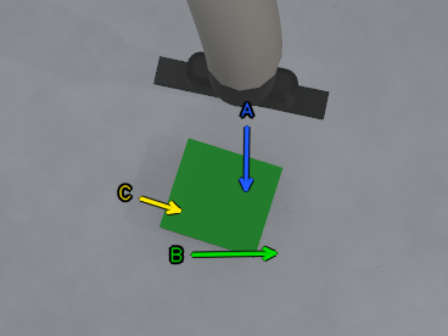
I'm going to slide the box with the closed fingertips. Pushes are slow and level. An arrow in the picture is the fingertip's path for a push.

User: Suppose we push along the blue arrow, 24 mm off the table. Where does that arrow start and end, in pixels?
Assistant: From (246, 127) to (246, 189)

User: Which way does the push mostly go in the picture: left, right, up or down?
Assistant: down

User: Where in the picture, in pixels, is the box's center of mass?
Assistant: (221, 198)

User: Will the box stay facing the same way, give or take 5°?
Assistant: No.
